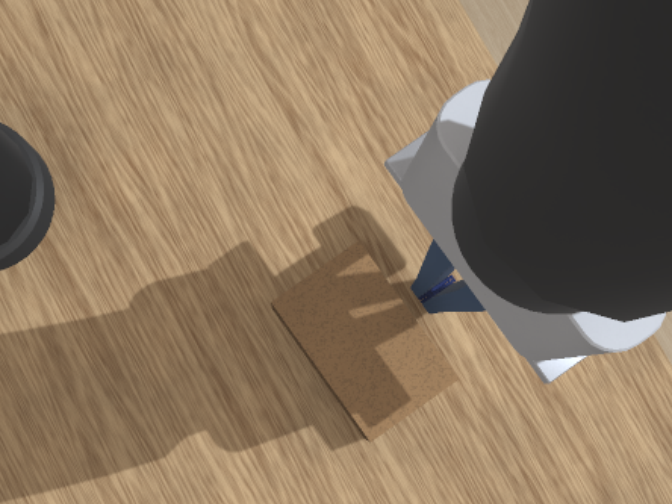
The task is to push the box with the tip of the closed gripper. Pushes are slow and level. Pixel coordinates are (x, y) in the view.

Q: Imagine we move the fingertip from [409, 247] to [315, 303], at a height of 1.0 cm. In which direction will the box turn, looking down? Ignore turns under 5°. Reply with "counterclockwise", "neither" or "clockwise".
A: counterclockwise
